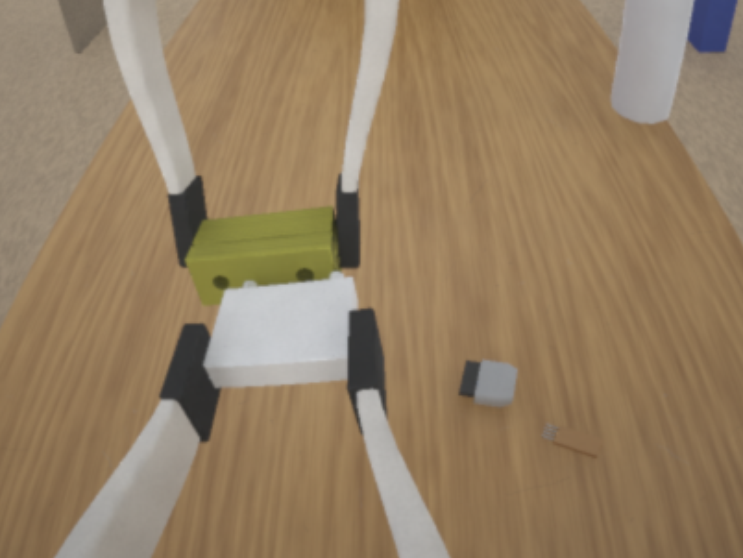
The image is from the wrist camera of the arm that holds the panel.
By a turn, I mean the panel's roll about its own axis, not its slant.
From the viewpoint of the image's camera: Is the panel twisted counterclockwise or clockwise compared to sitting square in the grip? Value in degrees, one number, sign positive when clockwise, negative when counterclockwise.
0.0
